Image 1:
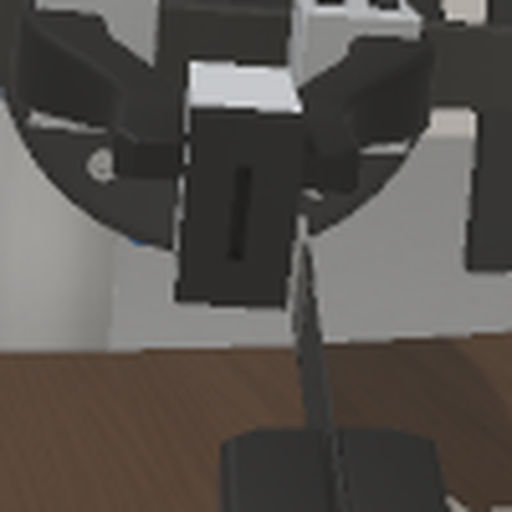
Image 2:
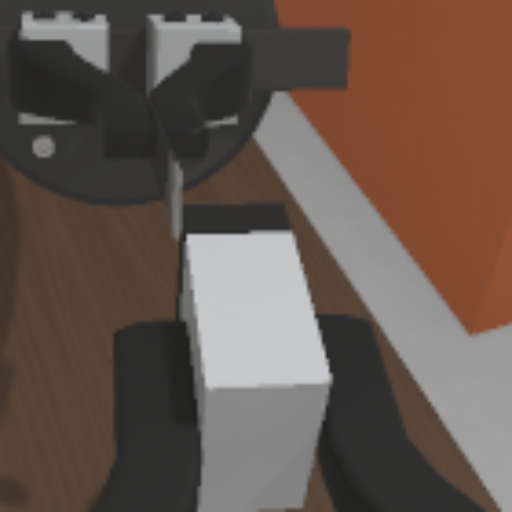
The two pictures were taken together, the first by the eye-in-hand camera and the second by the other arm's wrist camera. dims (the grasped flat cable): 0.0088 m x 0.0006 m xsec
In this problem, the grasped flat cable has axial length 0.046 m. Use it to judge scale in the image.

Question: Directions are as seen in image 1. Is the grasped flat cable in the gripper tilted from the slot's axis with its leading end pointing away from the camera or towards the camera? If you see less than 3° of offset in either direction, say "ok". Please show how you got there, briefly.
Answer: If it were straight, the grasped flat cable would be seen about 19° from end-on
It's seen about 37° from end-on
Its rear end leans 37 - 19 = 18° away from the camera, so its leading end points towards the camera
Final answer: towards
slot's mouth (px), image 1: [239, 215]
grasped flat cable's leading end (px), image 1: [296, 255]
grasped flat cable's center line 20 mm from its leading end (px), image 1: [316, 405]
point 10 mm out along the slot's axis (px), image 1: [243, 247]
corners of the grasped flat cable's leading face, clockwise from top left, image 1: [298, 215], [305, 215], [294, 294], [288, 294]
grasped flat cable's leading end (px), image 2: [178, 206]
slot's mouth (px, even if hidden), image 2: [227, 271]
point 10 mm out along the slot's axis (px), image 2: [217, 219]
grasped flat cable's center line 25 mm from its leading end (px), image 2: [157, 150]
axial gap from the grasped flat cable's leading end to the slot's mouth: 12.4 mm
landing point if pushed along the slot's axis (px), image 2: [186, 270]
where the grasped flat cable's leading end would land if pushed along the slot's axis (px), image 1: [287, 214]
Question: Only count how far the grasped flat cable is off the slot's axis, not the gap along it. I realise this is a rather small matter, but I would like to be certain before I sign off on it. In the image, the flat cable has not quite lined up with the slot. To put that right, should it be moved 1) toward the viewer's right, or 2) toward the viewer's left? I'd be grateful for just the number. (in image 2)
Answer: 1
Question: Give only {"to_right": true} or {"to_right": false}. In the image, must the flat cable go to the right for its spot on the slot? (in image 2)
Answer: {"to_right": true}
